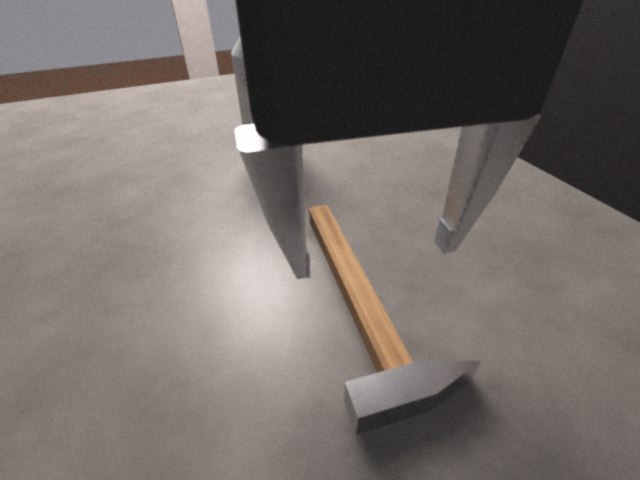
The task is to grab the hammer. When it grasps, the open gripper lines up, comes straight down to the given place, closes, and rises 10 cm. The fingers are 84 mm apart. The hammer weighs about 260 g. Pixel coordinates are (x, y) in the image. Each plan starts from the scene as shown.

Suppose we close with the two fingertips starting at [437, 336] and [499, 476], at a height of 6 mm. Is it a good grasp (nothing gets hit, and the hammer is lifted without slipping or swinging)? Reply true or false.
true

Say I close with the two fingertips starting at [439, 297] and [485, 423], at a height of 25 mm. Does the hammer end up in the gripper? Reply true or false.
false

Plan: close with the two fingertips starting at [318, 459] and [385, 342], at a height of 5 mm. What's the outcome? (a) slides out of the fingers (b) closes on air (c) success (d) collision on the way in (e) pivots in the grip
d

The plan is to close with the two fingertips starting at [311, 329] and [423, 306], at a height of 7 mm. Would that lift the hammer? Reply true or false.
true

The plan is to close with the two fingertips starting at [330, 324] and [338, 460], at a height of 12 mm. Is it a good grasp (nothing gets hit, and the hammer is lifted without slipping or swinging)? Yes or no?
No

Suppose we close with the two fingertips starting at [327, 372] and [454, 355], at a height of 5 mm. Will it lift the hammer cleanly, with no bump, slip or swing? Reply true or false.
true

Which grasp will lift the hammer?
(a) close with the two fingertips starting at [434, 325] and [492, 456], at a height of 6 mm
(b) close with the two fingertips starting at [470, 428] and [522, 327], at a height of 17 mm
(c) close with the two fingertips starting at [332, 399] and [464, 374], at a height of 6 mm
(a)

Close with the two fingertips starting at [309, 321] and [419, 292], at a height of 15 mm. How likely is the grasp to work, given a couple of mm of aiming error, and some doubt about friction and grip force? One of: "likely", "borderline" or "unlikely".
borderline
